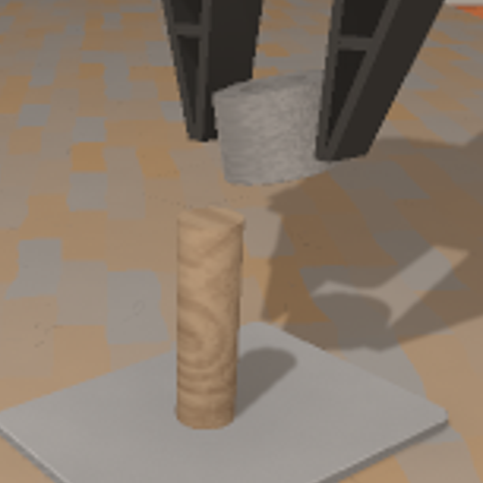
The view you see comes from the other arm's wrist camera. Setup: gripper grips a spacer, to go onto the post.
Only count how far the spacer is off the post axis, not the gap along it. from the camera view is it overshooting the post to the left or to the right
to the right

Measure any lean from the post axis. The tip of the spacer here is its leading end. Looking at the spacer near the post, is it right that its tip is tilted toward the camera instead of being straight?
Yes

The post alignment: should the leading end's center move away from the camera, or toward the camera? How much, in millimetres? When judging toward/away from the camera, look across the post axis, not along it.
Toward, 22 mm

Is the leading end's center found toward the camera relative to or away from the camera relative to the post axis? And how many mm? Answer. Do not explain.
Away, 22 mm

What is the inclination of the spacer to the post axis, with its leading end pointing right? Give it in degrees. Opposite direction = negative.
10

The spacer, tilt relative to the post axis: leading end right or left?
Right
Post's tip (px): [210, 217]
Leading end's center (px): [283, 169]
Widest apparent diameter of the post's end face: 67 px
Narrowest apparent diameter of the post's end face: 22 px
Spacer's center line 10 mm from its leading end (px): [278, 124]
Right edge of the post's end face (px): [244, 218]
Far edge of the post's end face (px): [212, 207]
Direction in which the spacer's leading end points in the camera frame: [0.20, 0.87, 0.45]
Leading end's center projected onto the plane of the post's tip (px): [281, 188]
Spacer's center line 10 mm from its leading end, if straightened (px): [286, 124]
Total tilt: 11°
